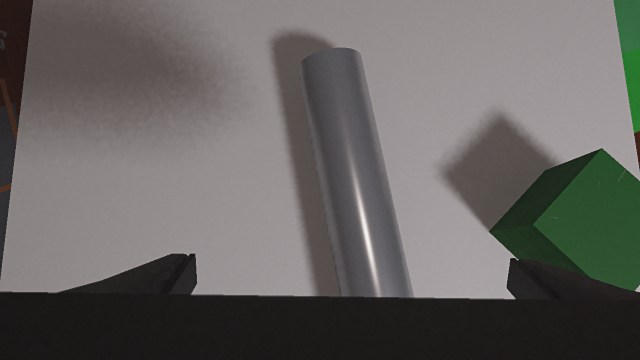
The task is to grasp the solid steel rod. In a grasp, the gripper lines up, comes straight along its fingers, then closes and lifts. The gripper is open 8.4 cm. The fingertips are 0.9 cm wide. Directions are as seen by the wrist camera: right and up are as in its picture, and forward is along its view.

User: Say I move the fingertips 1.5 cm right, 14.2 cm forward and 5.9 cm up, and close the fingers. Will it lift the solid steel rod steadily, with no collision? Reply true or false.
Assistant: false
